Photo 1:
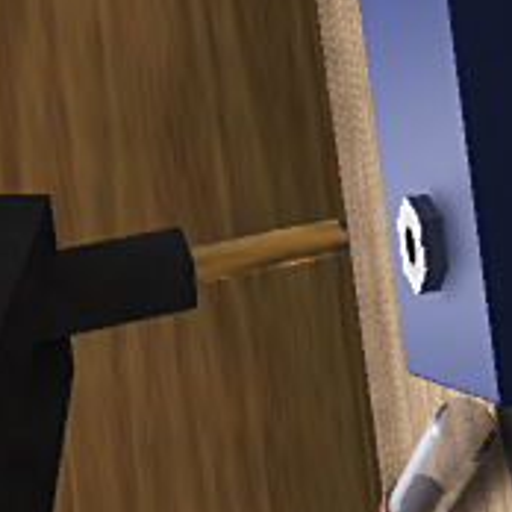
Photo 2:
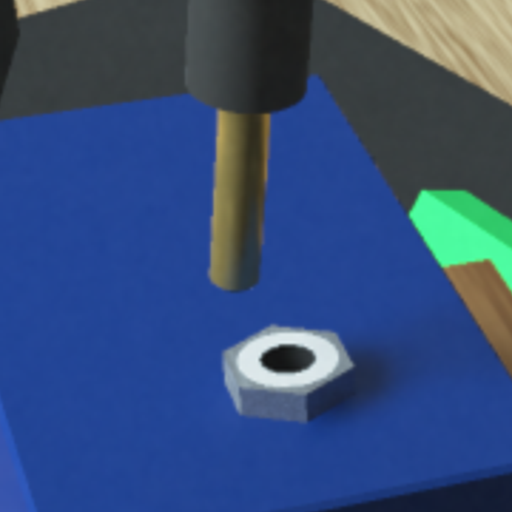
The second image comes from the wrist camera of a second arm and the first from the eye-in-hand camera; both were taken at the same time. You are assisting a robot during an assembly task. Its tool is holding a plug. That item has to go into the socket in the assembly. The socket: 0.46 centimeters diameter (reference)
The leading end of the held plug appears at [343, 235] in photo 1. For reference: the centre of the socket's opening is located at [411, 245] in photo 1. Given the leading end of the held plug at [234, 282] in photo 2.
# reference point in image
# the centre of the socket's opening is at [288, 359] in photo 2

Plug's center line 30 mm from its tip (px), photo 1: [75, 290]
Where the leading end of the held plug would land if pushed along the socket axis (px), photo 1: [401, 227]
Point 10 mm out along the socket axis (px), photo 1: [322, 257]

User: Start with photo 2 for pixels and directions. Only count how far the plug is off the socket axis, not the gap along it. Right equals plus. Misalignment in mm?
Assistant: -3.9 mm

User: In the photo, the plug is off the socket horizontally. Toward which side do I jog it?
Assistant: The right side

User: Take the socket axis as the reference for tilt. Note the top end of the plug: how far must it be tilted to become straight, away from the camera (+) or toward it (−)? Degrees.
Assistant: 3°
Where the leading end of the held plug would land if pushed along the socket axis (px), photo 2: [238, 353]
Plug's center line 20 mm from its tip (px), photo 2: [247, 61]
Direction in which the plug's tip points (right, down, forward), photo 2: [-0.13, 0.84, 0.53]
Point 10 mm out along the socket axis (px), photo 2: [282, 252]

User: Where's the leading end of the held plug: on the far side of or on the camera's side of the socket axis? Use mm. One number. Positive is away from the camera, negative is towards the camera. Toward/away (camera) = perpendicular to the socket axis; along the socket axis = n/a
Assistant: 1.2
